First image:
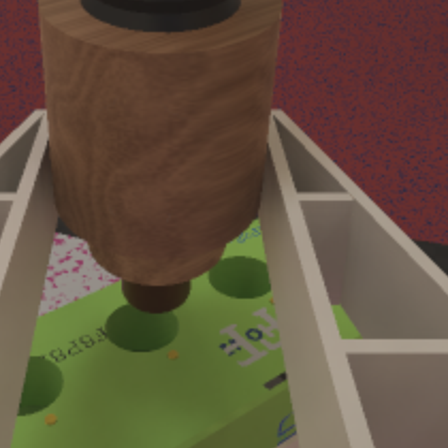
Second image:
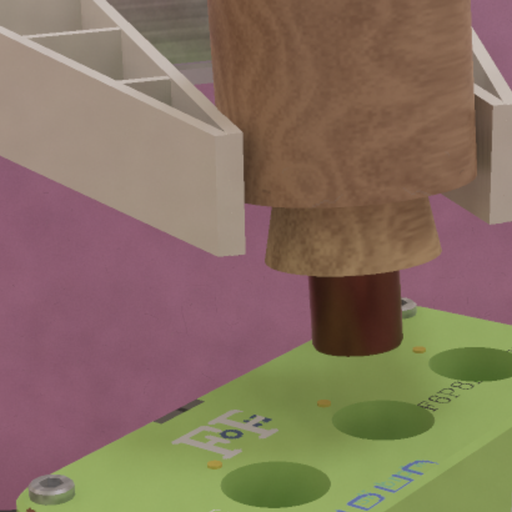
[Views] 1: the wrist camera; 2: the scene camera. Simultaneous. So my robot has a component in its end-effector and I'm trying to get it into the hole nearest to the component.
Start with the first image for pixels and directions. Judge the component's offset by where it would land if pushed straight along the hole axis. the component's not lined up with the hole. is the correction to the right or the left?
to the left
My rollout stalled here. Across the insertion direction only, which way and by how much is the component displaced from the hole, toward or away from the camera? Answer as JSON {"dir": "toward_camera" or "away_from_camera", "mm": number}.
{"dir": "toward_camera", "mm": 2}
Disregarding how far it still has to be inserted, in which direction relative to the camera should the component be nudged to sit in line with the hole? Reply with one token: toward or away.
away
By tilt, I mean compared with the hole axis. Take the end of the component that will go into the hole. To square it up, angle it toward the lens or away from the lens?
Toward the lens
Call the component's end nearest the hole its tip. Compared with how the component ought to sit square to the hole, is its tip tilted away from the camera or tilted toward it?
Away from the camera
